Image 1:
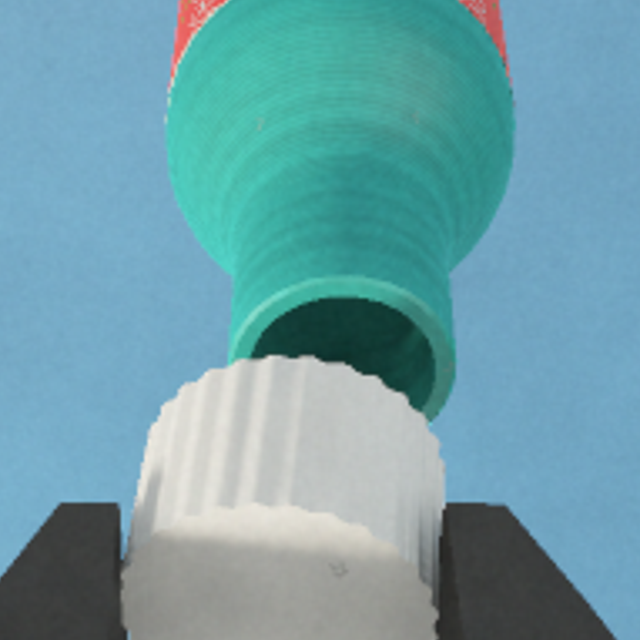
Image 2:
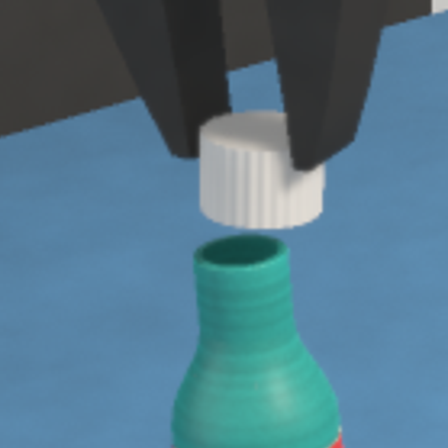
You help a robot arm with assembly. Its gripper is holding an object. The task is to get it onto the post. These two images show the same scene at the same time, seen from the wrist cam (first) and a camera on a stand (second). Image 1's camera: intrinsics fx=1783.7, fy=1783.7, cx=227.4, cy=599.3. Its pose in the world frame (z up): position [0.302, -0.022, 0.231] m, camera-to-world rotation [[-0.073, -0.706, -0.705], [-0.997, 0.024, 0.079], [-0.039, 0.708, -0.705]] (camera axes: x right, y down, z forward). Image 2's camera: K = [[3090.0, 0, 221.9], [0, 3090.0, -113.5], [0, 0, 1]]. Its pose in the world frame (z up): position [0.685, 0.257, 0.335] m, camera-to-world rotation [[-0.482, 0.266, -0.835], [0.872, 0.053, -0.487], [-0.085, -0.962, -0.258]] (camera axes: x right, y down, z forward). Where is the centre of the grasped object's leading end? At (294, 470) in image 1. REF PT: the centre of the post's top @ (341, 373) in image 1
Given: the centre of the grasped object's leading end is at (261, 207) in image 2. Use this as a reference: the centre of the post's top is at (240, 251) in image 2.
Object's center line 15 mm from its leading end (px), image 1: (276, 615)
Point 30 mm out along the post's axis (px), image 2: (226, 101)
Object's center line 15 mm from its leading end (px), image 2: (262, 132)
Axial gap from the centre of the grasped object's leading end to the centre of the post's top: 8.2 mm
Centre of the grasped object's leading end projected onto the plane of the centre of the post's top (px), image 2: (264, 247)
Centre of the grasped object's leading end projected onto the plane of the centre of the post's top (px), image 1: (295, 403)
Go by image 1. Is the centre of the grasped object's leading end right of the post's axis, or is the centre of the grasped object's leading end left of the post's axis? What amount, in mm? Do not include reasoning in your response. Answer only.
Left, 3.7 mm
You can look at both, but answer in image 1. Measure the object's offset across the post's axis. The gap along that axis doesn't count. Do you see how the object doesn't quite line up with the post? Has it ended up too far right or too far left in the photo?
It's ended up too far left.
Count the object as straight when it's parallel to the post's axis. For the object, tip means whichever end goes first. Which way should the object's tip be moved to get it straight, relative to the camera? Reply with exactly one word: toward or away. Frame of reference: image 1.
away
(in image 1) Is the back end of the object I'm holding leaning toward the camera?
No.
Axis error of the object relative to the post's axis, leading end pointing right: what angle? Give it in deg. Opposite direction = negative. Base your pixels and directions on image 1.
4
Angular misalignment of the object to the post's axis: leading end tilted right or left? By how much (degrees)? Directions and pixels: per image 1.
Right, 4°
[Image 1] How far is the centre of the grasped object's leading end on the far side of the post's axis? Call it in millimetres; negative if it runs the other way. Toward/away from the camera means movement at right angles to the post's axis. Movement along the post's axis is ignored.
3.0
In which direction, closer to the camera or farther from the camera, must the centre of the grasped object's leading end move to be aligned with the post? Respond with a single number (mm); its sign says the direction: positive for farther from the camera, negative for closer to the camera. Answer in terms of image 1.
-3.0
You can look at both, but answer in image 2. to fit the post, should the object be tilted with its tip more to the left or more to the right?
right
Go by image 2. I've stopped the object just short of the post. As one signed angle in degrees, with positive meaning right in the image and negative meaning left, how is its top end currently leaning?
5°
